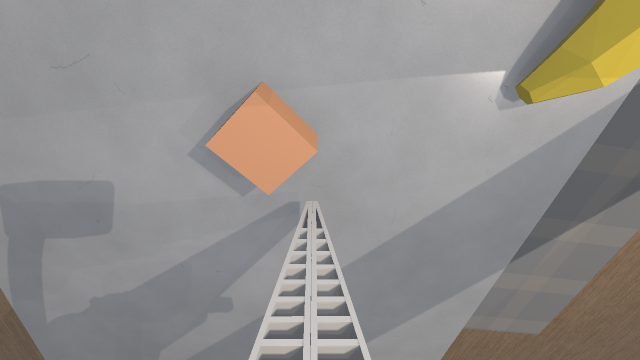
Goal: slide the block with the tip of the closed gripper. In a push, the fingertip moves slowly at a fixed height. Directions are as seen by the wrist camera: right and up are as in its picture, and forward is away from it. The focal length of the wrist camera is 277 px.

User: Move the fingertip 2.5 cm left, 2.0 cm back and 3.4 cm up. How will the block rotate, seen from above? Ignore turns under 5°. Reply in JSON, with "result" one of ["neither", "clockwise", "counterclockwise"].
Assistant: {"result": "clockwise"}

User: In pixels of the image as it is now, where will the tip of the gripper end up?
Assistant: (260, 149)

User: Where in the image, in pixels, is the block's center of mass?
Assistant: (265, 139)

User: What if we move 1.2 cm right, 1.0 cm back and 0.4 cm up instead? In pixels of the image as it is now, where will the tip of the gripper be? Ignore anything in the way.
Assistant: (333, 206)

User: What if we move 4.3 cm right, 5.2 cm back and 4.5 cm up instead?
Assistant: (419, 110)

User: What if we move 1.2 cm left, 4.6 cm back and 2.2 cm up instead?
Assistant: (279, 172)
